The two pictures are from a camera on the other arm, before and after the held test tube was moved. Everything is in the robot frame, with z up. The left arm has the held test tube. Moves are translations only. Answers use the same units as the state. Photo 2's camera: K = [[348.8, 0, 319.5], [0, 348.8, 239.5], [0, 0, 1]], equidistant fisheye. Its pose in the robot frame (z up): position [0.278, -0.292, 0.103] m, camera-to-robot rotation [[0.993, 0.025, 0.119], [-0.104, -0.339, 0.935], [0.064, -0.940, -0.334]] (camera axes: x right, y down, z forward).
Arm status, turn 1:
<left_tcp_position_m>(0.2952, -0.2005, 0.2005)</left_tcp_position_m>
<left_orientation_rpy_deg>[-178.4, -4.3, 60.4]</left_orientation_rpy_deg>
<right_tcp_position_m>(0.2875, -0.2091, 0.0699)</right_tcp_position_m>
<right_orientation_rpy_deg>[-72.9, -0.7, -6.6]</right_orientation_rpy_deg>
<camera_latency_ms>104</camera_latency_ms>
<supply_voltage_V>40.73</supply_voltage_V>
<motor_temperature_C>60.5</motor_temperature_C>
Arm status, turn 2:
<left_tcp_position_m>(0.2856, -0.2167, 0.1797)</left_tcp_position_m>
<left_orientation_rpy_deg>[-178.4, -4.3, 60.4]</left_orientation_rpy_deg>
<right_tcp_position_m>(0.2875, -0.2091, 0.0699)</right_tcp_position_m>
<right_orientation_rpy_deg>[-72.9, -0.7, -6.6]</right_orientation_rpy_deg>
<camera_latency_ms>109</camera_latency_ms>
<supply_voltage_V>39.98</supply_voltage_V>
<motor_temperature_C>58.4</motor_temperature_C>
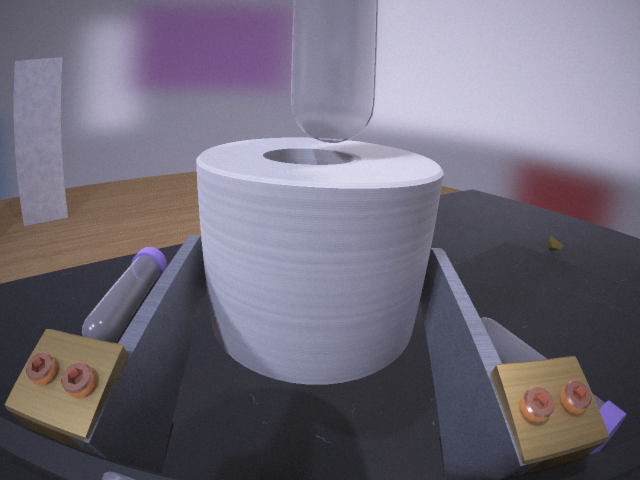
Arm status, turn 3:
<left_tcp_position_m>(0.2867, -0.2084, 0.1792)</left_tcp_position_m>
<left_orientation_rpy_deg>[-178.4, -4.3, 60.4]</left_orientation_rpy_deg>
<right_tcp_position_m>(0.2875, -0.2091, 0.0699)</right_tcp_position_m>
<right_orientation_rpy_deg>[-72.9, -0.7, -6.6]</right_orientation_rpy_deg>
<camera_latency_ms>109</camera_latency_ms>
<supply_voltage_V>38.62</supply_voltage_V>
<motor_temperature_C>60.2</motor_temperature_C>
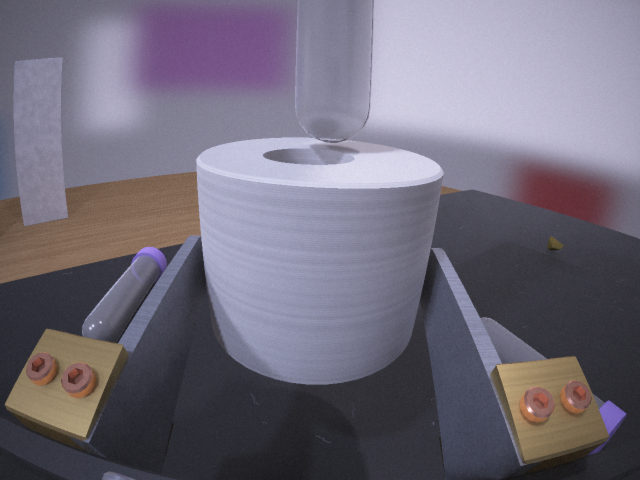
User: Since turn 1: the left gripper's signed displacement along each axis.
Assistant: (-0.0085, -0.0079, -0.0213)
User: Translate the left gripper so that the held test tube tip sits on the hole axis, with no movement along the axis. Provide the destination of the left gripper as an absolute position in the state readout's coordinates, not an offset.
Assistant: (0.2805, -0.2185, 0.1783)
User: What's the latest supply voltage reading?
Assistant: 38.62 V
